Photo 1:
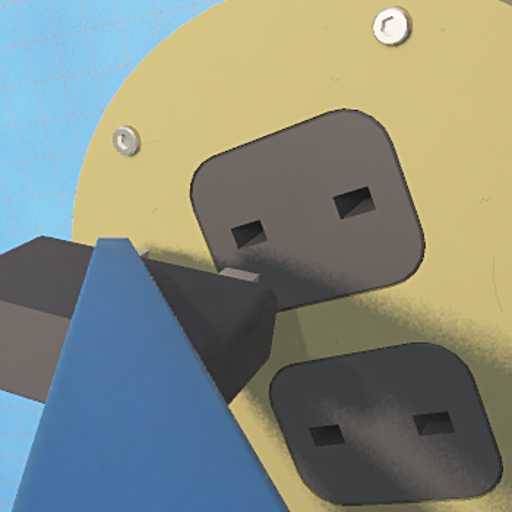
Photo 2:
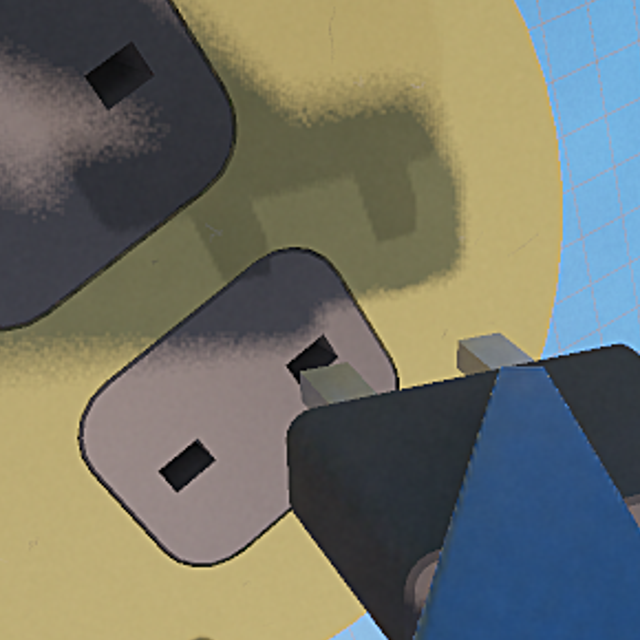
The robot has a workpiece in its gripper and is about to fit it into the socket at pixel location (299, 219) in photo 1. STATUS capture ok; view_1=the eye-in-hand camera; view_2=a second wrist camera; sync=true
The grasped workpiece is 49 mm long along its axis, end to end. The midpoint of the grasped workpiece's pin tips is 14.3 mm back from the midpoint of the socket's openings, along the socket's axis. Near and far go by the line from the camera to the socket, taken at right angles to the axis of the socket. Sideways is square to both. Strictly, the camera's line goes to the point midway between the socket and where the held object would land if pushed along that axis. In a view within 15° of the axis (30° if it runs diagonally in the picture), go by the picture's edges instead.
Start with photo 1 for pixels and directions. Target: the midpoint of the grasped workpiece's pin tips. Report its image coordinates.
(187, 268)
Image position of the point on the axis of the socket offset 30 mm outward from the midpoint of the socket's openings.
(227, 275)
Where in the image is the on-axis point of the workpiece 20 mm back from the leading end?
(140, 300)
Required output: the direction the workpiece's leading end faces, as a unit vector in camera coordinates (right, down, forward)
[0.48, -0.34, 0.80]
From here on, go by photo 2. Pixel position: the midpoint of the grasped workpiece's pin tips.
(401, 363)
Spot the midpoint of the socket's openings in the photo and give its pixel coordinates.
(250, 412)
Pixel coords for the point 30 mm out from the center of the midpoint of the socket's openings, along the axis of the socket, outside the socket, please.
(359, 500)
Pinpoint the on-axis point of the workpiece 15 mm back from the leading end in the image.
(456, 414)
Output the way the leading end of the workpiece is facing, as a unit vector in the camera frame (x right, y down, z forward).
[-0.48, -0.50, 0.72]
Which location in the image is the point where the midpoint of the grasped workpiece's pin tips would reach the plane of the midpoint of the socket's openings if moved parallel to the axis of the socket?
(348, 330)
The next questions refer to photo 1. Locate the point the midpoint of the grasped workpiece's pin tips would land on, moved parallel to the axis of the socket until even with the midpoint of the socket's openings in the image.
(221, 243)
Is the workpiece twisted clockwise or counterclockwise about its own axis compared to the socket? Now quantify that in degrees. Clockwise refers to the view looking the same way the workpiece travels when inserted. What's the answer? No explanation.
28.4° clockwise
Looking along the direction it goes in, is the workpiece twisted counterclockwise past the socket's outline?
No.
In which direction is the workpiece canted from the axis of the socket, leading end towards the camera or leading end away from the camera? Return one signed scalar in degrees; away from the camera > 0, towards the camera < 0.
+7.2
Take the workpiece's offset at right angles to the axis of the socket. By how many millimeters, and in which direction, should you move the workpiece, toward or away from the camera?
16.8 mm toward the camera
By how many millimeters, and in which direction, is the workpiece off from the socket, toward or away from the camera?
16.8 mm away from the camera
